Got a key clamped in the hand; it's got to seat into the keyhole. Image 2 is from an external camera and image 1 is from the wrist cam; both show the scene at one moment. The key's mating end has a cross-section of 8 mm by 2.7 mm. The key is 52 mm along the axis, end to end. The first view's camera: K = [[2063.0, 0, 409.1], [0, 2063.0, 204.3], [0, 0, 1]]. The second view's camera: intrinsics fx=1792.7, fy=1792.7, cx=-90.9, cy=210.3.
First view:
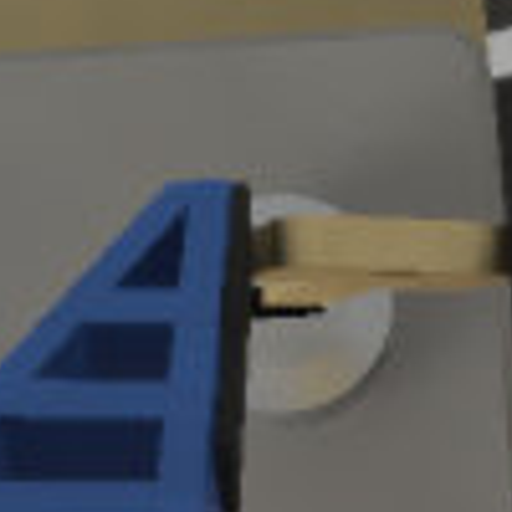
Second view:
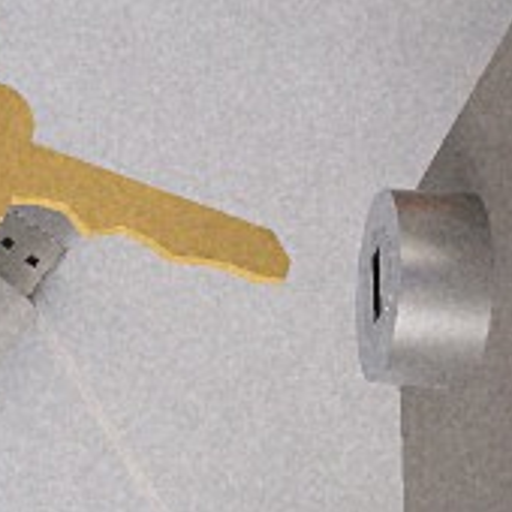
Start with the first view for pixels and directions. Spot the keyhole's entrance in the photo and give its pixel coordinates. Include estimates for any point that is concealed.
[281, 302]
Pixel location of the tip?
[277, 291]
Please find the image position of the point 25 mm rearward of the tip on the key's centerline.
[332, 271]
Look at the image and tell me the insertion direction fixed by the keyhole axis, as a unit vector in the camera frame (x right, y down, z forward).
[-0.01, 0.27, 0.96]
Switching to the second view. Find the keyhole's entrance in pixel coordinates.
[376, 285]
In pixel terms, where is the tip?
[284, 273]
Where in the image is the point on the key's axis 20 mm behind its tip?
[123, 214]
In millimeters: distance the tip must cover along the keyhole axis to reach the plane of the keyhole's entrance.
11 mm
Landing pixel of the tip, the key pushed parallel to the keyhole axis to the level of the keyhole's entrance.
[379, 280]
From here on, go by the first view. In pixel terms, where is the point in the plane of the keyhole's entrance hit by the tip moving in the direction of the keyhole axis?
[282, 315]
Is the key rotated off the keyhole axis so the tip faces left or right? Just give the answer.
left
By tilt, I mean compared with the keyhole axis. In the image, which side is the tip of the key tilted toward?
Left
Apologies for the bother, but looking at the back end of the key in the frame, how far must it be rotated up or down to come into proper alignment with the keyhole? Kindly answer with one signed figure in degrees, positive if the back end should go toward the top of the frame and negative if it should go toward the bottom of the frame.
+9°
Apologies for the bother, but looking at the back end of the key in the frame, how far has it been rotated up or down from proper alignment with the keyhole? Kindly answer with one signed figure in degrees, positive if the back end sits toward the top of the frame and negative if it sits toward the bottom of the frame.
-9°
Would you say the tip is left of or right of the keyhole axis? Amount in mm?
0 mm
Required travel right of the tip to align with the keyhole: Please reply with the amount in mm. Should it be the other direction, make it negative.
0
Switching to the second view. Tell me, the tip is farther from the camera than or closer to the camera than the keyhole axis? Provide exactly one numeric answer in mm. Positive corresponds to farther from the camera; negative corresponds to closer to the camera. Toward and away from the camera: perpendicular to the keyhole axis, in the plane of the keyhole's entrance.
-1
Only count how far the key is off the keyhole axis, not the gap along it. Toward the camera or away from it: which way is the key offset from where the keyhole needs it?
Toward
